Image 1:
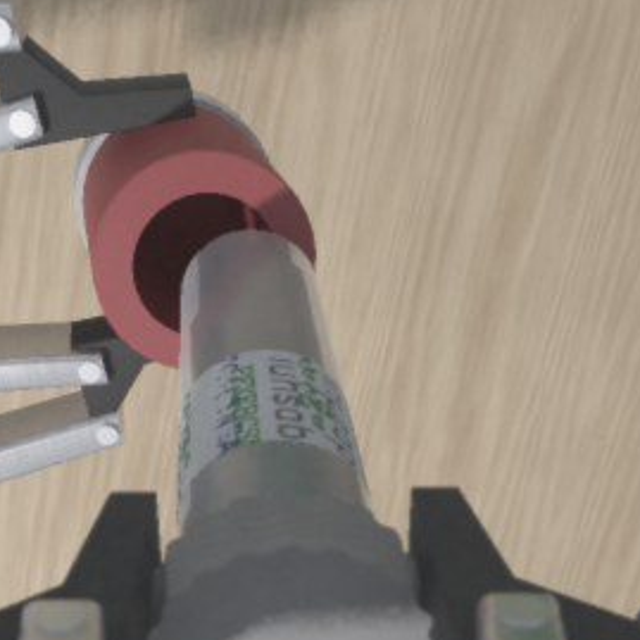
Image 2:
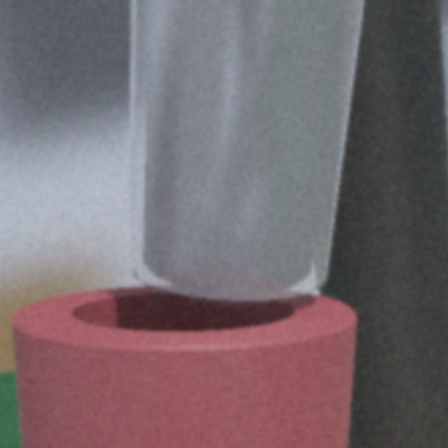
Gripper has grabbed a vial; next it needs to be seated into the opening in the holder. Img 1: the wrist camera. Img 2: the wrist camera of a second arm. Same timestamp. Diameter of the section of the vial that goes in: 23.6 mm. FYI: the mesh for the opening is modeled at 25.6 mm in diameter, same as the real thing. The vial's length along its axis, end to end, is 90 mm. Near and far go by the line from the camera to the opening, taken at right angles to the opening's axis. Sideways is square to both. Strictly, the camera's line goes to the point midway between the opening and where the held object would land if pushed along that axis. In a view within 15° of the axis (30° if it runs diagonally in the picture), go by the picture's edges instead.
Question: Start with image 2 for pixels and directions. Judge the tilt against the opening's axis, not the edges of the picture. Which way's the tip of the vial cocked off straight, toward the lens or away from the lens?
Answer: Away
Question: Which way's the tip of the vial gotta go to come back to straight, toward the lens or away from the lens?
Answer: Toward
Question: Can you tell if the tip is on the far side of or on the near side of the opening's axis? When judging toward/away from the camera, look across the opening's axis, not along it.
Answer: far side
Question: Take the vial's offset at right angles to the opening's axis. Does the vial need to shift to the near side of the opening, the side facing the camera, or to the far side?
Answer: near
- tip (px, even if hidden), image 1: (249, 293)
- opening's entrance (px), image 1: (206, 267)
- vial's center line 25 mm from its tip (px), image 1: (257, 361)
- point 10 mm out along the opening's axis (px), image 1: (215, 287)
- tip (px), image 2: (225, 277)
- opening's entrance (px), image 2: (183, 309)
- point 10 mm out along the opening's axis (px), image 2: (182, 217)
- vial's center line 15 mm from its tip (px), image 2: (235, 143)
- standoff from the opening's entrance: 3 mm
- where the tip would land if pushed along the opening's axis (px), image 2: (225, 299)
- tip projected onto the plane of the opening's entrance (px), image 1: (246, 288)
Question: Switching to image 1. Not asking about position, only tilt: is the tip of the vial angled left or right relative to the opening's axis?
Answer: right
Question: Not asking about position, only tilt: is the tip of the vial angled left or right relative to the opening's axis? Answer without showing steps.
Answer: right
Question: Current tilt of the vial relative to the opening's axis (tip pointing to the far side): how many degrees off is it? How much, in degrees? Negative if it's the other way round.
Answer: -1
